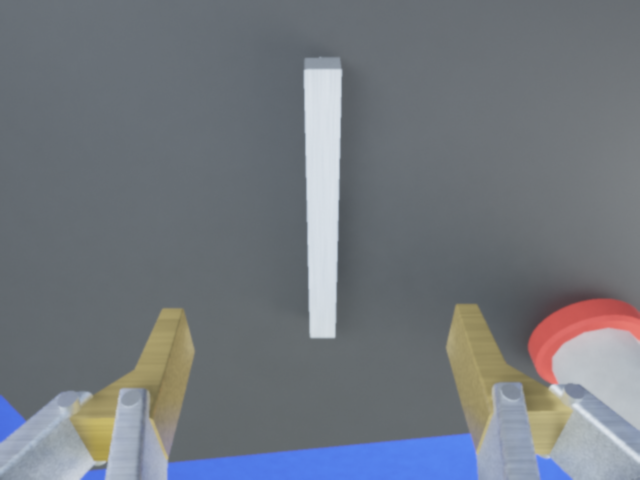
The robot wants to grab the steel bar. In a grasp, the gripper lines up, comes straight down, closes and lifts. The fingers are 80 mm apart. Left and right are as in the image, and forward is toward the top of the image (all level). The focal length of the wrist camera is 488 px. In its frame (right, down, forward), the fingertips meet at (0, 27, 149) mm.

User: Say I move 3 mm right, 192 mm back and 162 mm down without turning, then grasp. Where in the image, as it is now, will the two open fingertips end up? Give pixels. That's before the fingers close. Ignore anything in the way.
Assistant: (271, 338) and (370, 336)

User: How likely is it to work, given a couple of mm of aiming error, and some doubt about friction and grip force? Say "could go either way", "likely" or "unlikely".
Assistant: unlikely
